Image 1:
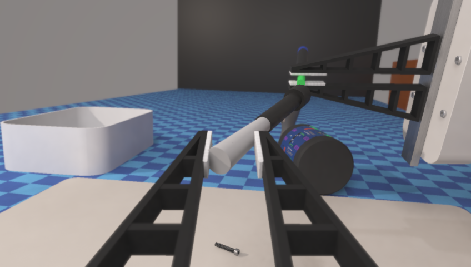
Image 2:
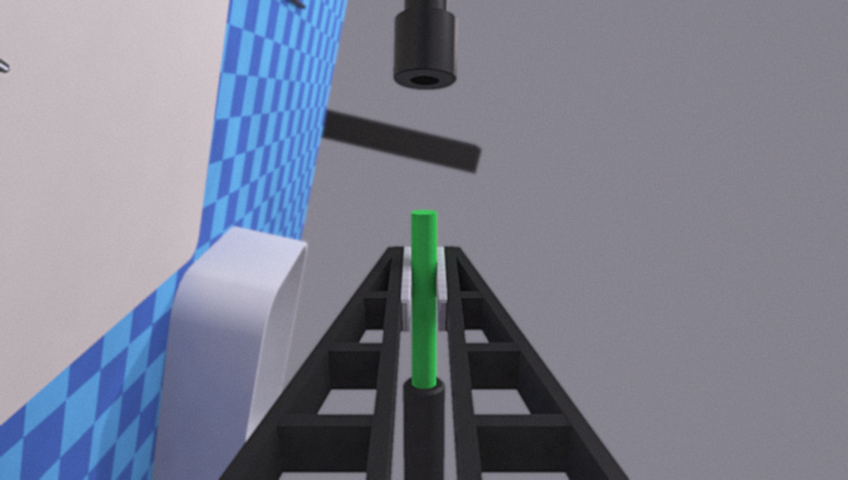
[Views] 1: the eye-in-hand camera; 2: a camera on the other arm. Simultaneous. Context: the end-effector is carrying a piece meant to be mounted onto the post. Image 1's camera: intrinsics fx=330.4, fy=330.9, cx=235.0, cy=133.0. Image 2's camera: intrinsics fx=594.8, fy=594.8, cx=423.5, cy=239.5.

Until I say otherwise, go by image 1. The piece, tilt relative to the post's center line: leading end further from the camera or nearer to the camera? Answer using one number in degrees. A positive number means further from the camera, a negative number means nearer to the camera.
2

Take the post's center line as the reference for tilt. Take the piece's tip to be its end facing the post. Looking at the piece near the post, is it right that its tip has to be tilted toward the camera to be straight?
Yes

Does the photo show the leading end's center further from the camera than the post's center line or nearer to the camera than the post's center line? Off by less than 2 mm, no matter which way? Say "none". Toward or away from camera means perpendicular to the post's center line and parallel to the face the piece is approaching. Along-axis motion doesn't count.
none
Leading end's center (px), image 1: (300, 94)
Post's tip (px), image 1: (301, 83)
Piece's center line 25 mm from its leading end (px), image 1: (285, 107)
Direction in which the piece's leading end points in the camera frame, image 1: [0.47, -0.34, 0.81]
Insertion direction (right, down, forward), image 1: [0.19, -0.40, 0.90]
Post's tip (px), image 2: (424, 212)
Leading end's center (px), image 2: (424, 80)
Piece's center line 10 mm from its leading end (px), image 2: (425, 29)
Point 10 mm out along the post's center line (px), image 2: (424, 162)
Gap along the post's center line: 25.5 mm
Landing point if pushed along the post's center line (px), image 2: (424, 212)
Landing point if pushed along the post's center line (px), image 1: (301, 83)

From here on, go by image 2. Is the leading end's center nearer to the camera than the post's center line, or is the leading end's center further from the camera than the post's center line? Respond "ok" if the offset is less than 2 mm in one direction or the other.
ok
